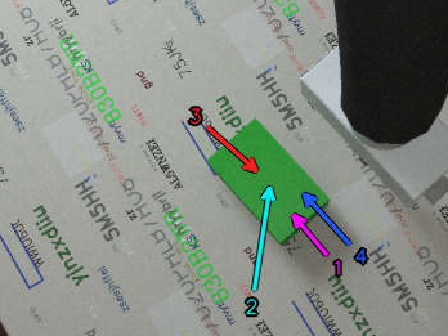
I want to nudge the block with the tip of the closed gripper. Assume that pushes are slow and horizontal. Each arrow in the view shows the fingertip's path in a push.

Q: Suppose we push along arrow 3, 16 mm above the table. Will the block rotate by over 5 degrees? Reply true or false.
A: false
